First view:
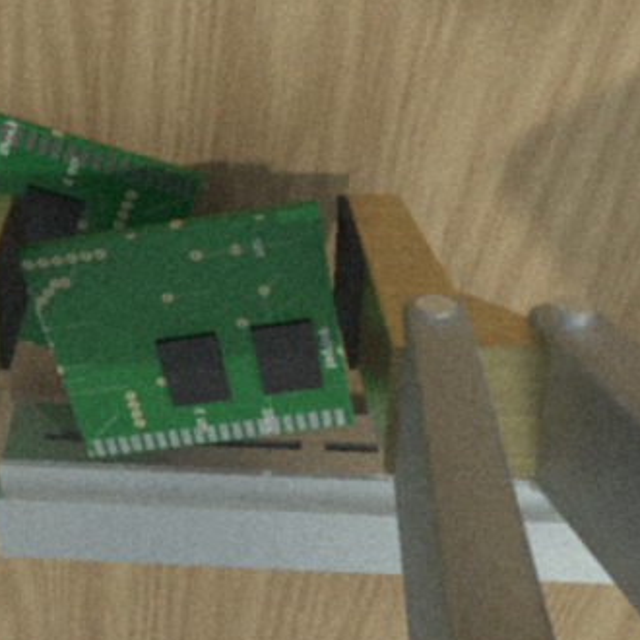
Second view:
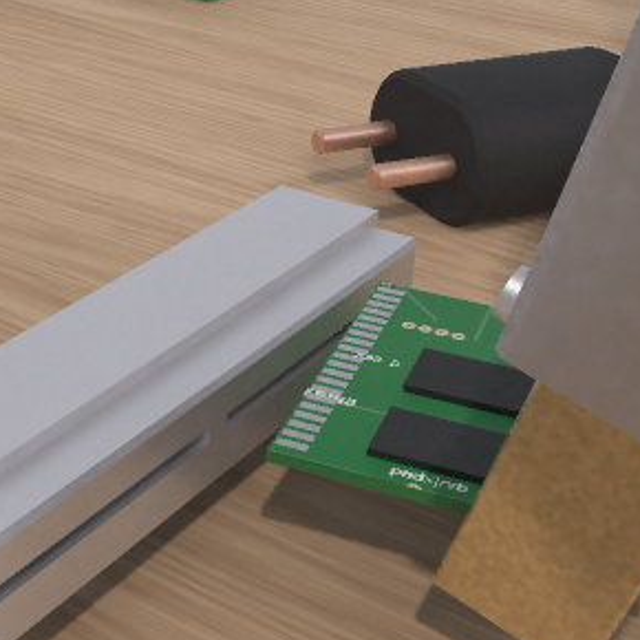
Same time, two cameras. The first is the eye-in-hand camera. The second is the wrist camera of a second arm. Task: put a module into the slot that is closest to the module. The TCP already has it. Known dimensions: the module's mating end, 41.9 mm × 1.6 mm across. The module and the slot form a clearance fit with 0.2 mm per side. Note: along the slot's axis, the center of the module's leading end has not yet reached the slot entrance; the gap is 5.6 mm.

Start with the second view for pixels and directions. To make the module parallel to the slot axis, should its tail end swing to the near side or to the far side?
Near side

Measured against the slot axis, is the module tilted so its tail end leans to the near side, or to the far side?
Far side

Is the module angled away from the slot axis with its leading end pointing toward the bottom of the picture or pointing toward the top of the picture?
Down

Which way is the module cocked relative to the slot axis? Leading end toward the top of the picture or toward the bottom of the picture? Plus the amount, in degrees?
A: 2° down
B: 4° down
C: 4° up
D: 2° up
B

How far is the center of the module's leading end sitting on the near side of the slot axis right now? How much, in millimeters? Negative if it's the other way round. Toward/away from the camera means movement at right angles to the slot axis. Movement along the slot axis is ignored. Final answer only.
+9.0

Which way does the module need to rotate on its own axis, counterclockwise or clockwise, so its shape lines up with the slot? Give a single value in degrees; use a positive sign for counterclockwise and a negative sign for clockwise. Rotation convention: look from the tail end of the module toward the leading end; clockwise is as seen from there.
-3

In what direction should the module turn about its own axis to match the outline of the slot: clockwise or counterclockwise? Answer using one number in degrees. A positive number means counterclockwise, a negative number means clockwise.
-3

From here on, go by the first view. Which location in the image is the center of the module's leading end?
(220, 438)

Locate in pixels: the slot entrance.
(171, 439)

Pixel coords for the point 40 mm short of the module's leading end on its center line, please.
(169, 243)

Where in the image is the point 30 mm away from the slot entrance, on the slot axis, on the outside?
(169, 307)

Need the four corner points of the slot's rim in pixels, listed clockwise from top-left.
(43, 430), (301, 440), (301, 449), (41, 439)

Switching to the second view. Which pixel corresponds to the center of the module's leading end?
(327, 363)

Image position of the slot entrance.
(316, 353)

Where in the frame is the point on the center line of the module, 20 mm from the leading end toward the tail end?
(495, 403)

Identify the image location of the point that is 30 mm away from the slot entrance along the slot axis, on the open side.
(546, 426)

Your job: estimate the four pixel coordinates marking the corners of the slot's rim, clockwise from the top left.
(226, 414), (394, 289), (392, 302), (226, 429)

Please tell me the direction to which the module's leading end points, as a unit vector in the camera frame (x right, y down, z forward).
[-0.91, -0.23, 0.34]

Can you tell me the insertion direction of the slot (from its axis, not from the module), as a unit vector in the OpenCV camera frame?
[-0.81, -0.29, 0.50]

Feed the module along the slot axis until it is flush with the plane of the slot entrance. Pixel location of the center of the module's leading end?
(286, 350)

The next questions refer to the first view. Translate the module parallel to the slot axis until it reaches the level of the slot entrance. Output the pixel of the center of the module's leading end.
(220, 460)
